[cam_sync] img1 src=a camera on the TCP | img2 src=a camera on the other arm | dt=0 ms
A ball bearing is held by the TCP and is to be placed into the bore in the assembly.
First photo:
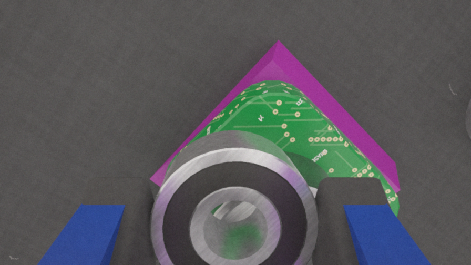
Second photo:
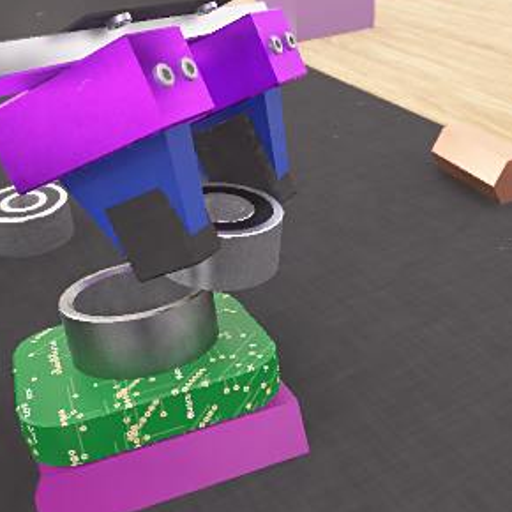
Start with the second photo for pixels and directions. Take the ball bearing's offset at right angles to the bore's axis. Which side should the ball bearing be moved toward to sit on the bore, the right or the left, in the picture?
left
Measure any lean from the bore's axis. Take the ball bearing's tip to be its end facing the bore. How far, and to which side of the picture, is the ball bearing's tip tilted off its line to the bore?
9° to the left
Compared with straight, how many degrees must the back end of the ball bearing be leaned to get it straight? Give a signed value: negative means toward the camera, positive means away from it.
+10°
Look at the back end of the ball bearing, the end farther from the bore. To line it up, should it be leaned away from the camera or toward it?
Away
